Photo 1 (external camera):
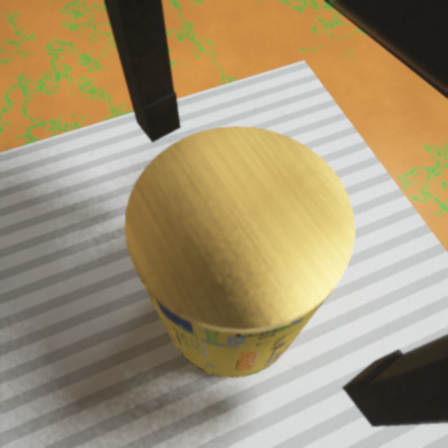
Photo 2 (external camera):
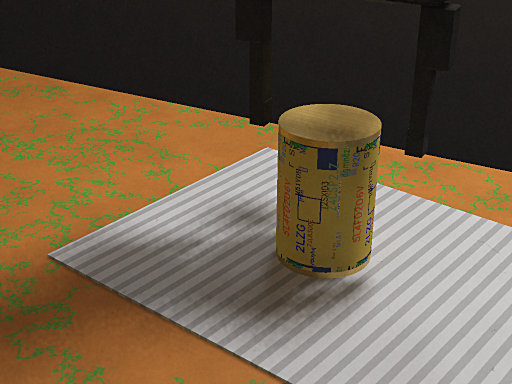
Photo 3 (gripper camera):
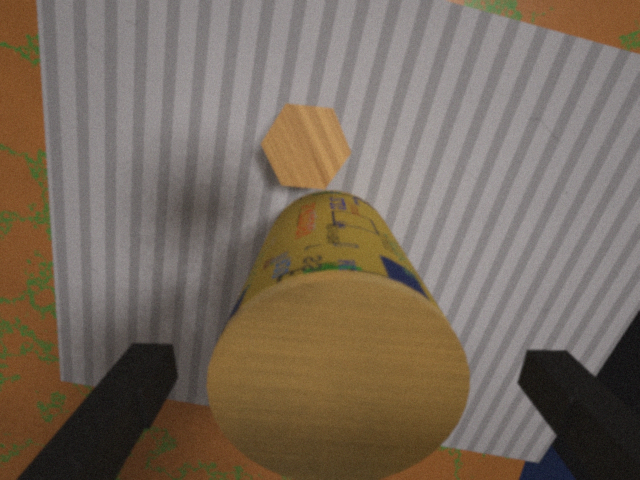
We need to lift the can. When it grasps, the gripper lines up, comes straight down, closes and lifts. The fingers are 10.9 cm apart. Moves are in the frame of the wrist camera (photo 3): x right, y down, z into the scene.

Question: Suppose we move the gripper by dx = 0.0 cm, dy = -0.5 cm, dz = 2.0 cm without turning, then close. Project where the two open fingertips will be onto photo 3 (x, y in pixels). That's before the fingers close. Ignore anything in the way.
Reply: [199, 326] and [486, 331]

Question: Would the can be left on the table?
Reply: No.

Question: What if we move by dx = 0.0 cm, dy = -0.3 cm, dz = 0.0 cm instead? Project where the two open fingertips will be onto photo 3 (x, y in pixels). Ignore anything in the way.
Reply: [176, 350] and [520, 355]
